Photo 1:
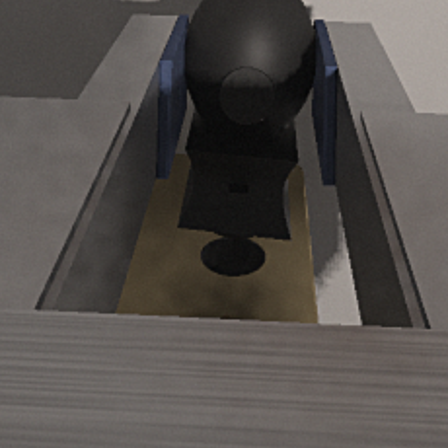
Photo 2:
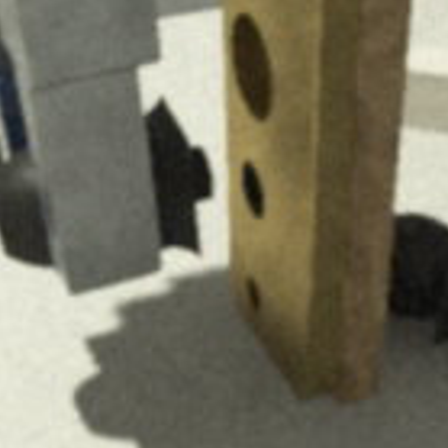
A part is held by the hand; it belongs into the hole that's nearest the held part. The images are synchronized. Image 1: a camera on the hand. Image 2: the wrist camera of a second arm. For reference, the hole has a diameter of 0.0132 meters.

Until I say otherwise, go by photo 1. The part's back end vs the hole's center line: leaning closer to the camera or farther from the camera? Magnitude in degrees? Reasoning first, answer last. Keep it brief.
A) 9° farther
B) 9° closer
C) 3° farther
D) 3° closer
Tip at (234, 223)
30 mm back along its center line: (248, 69)
If it were straight, that would be at (238, 70)
The difference has a component of 2.6 px farther from the camera
At about 1.88 px/mm, that's 2.6 / 1.88 = 1.4 mm
Its back end leans asin(1.4 / 30) = 3° that way, so its tip points closer to the camera
Answer: C
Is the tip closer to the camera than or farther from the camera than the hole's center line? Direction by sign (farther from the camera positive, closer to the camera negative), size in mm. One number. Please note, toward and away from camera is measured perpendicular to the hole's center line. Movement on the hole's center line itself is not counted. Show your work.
Photo 1: tip at (234, 223), hole at (233, 255)
Photo 2: tip at (206, 171), hole at (252, 190)
Let g be the gap along the axis, d the offset away from photo 1's camera, and s the offset to the right in photo 1
s ≈ 0.1 mm
In photo 1 it looks 5.4 mm out along the axis: 0.85 g + 0.52 d = 5.4
In photo 2 it looks -6.1 mm across the axis (down is positive): 0.84 d - 0.54 s = -6.1
Solving: g = 10.8 mm, d = -7.2 mm
Answer: -7.2
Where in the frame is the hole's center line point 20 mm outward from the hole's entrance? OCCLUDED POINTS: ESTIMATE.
(235, 158)
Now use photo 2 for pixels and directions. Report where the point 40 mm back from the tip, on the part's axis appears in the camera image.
(25, 213)
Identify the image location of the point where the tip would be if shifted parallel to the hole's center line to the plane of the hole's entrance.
(251, 161)
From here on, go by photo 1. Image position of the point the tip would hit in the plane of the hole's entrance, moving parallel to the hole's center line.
(233, 277)
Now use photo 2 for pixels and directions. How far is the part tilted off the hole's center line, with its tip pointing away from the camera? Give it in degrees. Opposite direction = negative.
-5
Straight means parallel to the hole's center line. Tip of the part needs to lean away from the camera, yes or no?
Yes
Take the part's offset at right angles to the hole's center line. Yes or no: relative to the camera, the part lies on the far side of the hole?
No
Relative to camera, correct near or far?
Far
